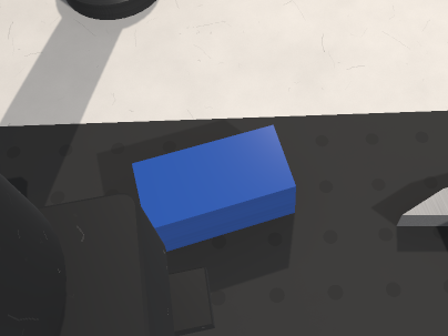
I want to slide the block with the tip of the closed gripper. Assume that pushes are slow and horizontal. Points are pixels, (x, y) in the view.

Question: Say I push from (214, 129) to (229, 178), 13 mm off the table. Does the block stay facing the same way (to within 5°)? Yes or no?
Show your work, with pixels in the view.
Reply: In the view, it goes mostly down.
The center of mass is at (217, 189). Projected to the push's height, it's at (218, 194).
The push's line passes right of the center of mass.
Pushing down, right of the center of mass, turns it clockwise.
Answer: No
